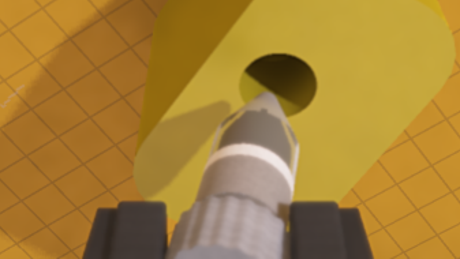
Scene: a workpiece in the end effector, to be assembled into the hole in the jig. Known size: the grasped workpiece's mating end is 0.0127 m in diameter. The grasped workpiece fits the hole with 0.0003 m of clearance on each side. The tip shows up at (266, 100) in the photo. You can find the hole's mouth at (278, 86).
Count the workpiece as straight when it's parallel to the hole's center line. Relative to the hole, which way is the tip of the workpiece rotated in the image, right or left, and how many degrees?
Right, 10 degrees
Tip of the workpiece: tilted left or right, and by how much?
Right by 10°
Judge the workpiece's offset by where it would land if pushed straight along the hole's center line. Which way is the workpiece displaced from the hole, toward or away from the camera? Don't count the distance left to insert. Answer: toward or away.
toward
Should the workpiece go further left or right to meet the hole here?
right
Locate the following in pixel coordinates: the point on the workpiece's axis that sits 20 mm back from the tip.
(247, 185)
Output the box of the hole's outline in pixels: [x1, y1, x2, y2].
[239, 52, 317, 118]
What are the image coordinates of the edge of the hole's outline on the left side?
(239, 88)
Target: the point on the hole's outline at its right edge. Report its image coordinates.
(317, 83)
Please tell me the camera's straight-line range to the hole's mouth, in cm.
15.3 cm
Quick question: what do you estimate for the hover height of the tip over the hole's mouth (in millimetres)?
7
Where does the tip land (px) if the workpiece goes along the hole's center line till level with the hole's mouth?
(265, 75)
